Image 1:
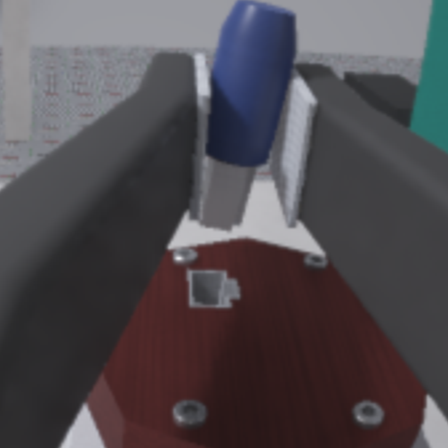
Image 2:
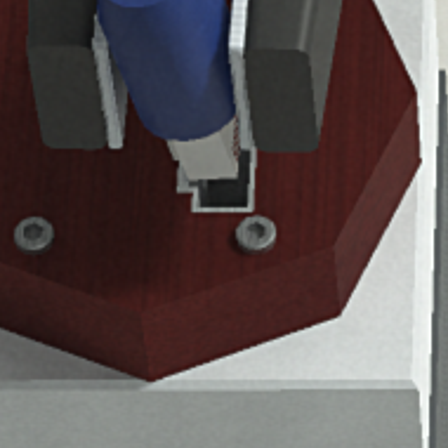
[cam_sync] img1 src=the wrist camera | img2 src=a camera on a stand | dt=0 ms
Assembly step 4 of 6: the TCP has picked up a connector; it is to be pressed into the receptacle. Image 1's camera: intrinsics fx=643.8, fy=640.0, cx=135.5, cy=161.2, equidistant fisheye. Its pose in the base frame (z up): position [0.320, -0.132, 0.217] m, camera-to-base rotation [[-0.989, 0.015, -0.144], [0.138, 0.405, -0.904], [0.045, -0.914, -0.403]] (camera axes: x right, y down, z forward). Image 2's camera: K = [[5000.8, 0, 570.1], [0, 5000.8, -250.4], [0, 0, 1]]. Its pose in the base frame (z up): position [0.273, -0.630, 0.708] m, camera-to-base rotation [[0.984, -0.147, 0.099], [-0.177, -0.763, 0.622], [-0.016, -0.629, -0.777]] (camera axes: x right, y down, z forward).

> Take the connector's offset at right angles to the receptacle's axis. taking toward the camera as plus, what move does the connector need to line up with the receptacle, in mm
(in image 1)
+5.0 mm
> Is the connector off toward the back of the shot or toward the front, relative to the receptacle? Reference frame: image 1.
Toward the back
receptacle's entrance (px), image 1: (208, 288)
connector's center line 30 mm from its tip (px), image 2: (167, 22)
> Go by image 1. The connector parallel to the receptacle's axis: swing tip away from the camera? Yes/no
yes
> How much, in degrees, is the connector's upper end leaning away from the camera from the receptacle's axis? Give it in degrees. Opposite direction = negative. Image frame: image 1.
+4
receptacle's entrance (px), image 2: (224, 171)
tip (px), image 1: (213, 217)
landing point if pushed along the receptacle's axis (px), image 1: (206, 274)
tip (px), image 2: (216, 142)
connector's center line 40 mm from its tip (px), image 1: (261, 28)
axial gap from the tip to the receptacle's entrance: 14.4 mm
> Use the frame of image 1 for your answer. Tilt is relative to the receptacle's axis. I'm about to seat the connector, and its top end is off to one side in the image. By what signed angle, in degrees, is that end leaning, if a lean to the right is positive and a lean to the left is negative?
8°
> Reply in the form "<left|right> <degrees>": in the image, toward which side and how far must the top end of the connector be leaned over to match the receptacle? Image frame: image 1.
left 8
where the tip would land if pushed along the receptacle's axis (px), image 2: (223, 202)
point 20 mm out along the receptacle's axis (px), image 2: (214, 87)
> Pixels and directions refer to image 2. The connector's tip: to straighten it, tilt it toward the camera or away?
Toward, by 2°.
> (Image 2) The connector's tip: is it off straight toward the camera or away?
Away, by 2°.
